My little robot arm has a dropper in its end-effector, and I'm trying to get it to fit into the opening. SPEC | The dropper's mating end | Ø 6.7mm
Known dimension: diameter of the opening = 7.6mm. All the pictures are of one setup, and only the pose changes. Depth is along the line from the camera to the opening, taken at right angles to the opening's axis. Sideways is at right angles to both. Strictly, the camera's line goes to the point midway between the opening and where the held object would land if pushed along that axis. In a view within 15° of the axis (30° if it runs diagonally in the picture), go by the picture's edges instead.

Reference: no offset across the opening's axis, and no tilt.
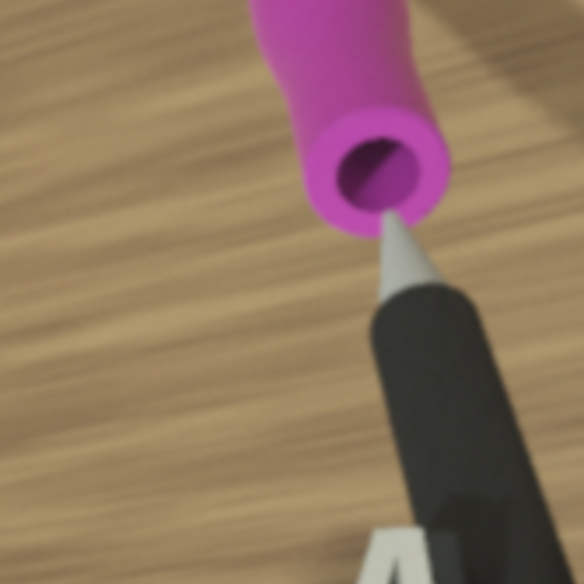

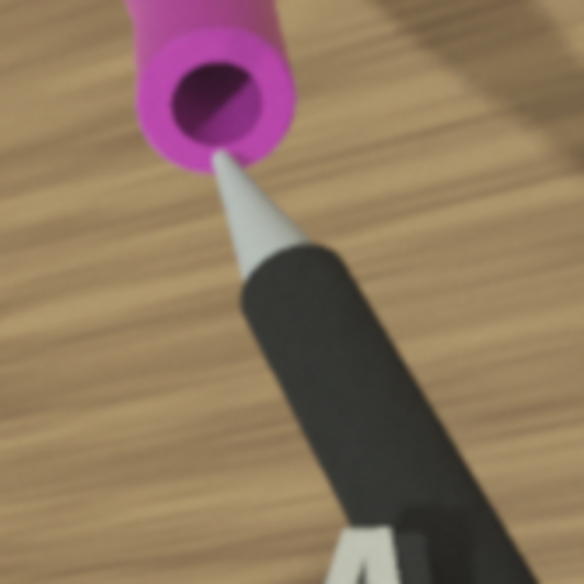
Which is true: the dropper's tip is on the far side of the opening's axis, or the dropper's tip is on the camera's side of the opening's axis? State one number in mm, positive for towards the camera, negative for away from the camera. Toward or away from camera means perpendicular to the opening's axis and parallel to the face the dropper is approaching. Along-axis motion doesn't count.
-4
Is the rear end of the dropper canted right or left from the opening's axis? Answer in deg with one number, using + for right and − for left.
13.6
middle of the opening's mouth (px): (216, 104)
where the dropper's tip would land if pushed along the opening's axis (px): (219, 147)
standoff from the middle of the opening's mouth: 2 mm

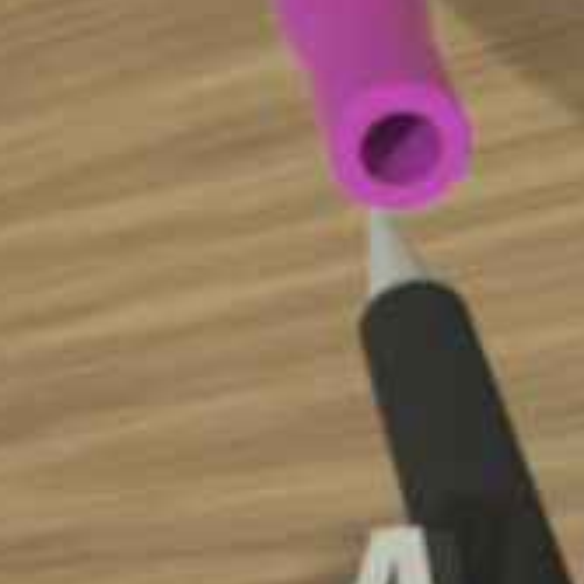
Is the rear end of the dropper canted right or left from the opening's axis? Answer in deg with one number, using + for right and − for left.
1.0
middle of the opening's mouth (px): (400, 149)
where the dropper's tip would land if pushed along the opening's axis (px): (359, 152)
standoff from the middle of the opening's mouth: 11 mm

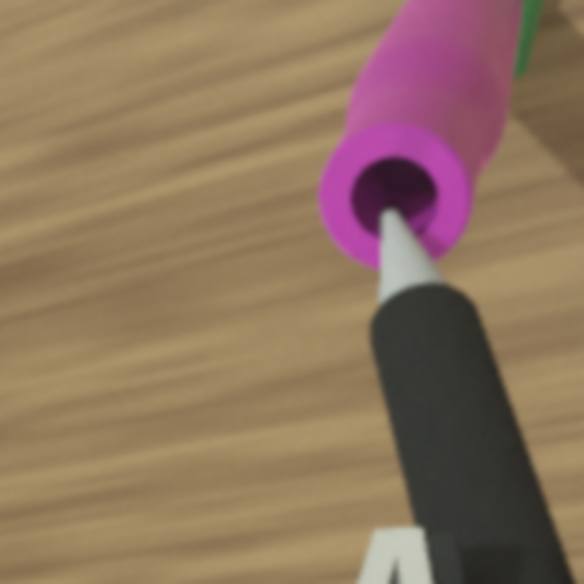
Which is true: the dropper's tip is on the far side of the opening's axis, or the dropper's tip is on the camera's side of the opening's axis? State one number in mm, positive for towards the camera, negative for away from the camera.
-1
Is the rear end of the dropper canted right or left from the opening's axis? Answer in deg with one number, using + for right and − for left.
17.6
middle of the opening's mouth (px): (394, 199)
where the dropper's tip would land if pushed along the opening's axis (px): (392, 213)
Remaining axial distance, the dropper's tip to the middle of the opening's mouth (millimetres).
Unclear when looking along the axis: about 0 to 6 mm. A look from the side would help.

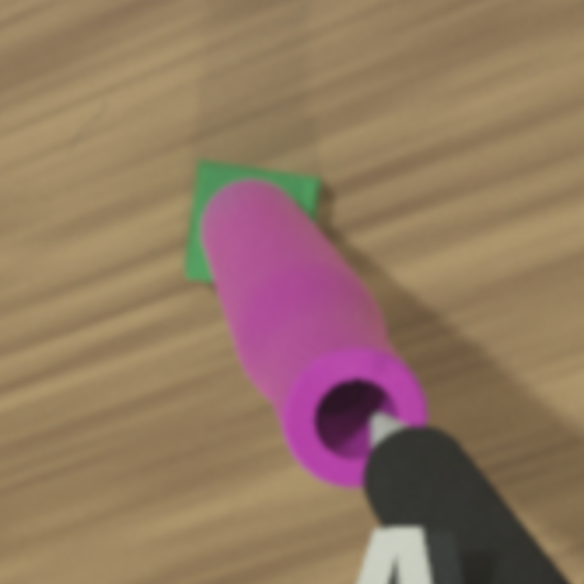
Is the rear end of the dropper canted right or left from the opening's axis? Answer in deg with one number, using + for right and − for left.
0.5
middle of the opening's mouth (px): (355, 419)
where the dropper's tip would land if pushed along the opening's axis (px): (375, 413)
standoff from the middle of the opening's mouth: 3 mm
